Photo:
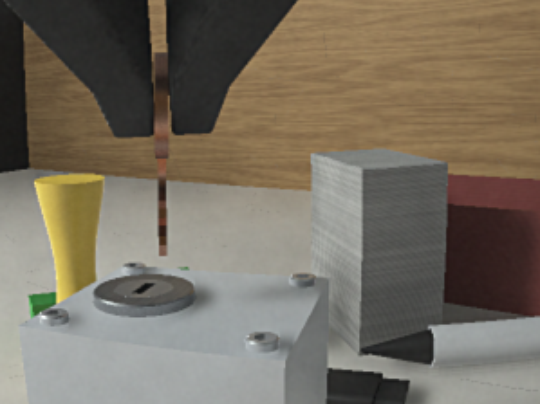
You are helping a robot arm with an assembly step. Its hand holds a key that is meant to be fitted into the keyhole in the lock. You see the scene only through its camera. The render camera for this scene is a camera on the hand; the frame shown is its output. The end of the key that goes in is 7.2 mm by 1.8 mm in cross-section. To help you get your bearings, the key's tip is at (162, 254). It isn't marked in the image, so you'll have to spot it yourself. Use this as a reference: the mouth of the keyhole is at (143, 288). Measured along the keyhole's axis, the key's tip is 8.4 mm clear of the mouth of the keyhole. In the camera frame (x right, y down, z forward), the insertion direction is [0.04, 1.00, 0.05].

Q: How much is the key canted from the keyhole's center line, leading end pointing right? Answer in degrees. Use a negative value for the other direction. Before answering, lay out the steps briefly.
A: Leading end at (162, 254)
30 mm back along its center line: (161, 118)
If it were straight, that would be at (156, 118)
The difference has a component of 4.6 px right
At about 4.66 px/mm, that's 4.6 / 4.66 = 1.0 mm
Its rear end leans asin(1.0 / 30) = 2° that way, so its leading end points left
=> -2
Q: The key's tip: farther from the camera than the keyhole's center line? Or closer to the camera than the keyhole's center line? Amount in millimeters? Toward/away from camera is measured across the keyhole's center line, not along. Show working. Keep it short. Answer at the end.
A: Leading end at (162, 254), keyhole at (143, 288)
Gap along the axis ≈ 8.4 mm
Pushed straight in, it lands at (164, 290)
Its miss has a component of 3.1 px closer to the camera
Scale that way ≈ 1.37 px/mm
Offset = 3.1 / 1.37 = 2.3 mm
=> 2.3 mm closer
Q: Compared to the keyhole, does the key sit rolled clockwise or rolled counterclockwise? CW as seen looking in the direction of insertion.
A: Counterclockwise
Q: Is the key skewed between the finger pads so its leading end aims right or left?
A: Left
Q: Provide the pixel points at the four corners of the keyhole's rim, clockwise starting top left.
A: (131, 293), (146, 282), (156, 283), (141, 294)
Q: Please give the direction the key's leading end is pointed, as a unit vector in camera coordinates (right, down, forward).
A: [0.00, 1.00, 0.06]
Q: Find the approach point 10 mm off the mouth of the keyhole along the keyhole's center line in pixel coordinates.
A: (141, 246)
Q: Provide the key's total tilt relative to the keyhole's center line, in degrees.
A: 2
